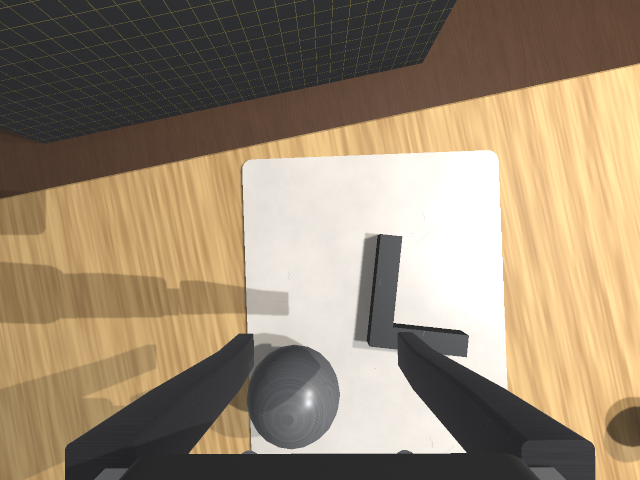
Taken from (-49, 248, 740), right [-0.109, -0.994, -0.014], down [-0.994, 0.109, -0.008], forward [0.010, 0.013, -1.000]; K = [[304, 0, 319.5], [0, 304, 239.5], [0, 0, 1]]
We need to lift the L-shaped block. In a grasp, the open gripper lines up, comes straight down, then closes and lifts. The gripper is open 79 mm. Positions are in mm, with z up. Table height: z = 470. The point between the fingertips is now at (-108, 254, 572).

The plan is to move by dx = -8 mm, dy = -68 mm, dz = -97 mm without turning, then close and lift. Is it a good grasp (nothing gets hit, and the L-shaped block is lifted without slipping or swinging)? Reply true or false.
true

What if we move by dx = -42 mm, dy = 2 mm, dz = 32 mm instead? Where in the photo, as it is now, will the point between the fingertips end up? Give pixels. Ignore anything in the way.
(332, 470)

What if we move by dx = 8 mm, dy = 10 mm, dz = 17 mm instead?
(303, 347)
